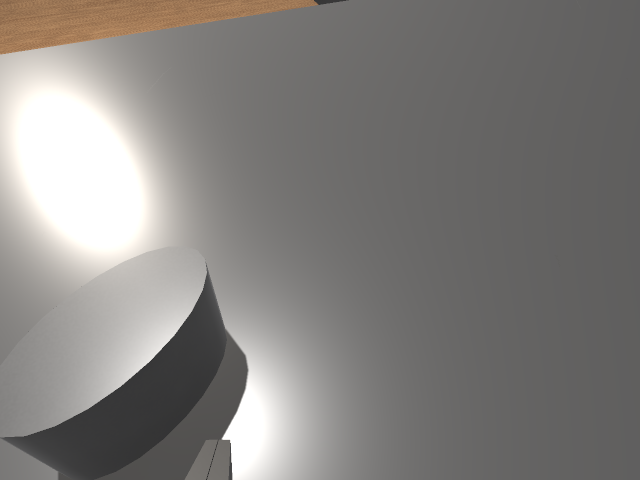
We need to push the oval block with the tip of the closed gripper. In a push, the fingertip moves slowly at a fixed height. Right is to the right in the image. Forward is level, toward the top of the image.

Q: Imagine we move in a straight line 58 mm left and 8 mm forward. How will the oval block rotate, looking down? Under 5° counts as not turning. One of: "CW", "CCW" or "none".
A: CW

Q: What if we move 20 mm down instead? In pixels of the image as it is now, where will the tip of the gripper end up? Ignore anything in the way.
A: [231, 473]

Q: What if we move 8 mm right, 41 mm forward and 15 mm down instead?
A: [267, 341]
